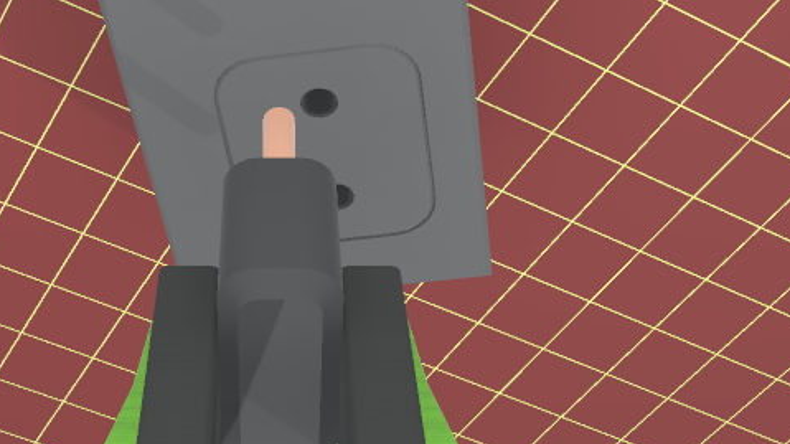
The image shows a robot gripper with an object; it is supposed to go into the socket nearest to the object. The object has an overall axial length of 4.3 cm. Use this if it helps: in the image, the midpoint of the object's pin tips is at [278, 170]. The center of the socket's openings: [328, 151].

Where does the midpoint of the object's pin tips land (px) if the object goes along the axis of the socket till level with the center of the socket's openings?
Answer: [279, 125]
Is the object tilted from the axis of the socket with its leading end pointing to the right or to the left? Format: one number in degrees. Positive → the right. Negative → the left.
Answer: -1
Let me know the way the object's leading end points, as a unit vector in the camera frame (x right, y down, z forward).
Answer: [0.00, -0.54, 0.84]
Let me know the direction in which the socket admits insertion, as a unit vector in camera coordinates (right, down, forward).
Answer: [0.01, -0.58, 0.82]
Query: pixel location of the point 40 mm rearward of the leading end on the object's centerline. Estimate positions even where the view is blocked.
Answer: [279, 386]
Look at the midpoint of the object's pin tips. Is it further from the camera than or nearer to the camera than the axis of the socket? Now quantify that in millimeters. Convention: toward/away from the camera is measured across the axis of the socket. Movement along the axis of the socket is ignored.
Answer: Nearer, 5 mm
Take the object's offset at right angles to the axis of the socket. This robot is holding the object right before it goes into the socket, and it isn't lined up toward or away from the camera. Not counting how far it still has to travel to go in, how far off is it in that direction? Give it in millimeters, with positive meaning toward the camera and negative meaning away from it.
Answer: +5 mm
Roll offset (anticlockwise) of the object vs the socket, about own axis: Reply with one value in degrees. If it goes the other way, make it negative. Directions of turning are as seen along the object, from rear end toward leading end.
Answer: -9
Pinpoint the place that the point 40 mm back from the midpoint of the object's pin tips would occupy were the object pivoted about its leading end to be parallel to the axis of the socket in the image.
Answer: [274, 396]
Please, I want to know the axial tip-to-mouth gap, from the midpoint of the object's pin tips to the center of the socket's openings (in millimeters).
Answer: 10 mm
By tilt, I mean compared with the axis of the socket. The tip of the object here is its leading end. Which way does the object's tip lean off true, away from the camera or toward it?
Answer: Away
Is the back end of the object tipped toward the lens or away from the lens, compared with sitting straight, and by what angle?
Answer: Toward the lens, 2°
